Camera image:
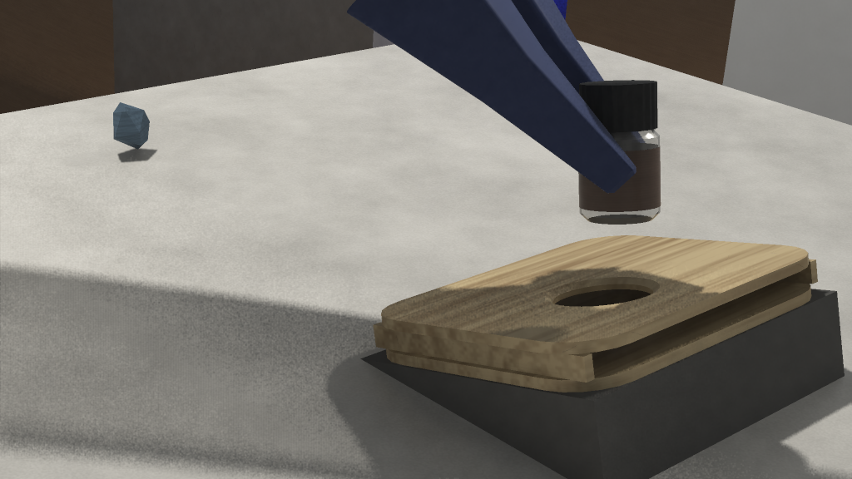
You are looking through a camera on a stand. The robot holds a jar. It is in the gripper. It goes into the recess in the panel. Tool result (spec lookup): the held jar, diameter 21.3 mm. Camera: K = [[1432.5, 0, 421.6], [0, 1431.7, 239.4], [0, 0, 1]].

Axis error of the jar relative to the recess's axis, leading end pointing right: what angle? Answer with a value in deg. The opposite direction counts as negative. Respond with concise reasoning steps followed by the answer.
Leading end at x=620, y=219
30 mm back along its center line: x=618, y=105
If it were straight, that would be at x=608, y=106
The difference has a component of 10.2 px right
At about 3.87 px/mm, that's 10.2 / 3.87 = 2.6 mm
Its back end leans asin(2.6 / 30) = 5° that way, so its leading end points left
Answer: -5

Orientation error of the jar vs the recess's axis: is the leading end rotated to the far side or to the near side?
Near side

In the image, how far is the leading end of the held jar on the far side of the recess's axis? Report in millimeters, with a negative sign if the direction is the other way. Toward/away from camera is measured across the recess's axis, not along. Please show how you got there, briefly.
Leading end at x=620, y=219, recess at x=601, y=291
Gap along the axis ≈ 23.7 mm
Pushed straight in, it lands at x=629, y=305
Its miss has a component of 17.0 px to the near side
Scale that way ≈ 0.89 px/mm
Offset = 17.0 / 0.89 = 19.1 mm
Answer: -19.1

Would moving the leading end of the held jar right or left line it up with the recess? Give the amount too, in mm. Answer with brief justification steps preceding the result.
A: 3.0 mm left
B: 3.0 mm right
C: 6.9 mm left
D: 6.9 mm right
Leading end at x=620, y=219, recess at x=601, y=291
Gap along the axis ≈ 23.7 mm
Pushed straight in, it lands at x=629, y=305
Its miss has a component of 25.5 px right
Scale that way ≈ 3.68 px/mm
Offset = 25.5 / 3.68 = 6.9 mm
Answer: C

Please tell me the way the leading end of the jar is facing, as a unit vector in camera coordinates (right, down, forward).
[0.04, 0.99, 0.17]

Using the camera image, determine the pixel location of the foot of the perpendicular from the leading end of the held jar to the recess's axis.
x=593, y=208
